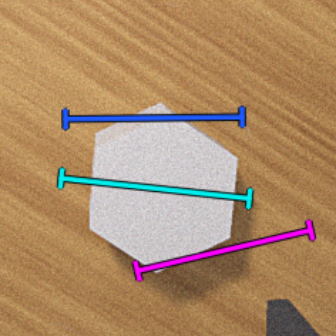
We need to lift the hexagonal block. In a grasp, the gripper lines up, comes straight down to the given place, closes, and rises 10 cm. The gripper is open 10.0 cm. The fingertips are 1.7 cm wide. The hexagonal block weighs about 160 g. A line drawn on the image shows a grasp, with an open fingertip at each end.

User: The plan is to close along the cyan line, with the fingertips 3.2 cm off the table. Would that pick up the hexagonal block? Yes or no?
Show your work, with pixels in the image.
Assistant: Open fingertips: [61, 178] and [249, 198]
Way in: clear.
The fingers overlap it by 0.7 cm from their tips.
Width at the pads: 7.2 cm
Once gripped, the pads press on it head-on.
Weight: about 160 g
Center of mass: [158, 182], 0.1 cm horizontally from the middle of where it's gripped
The pads can hold that.
Answer: Yes
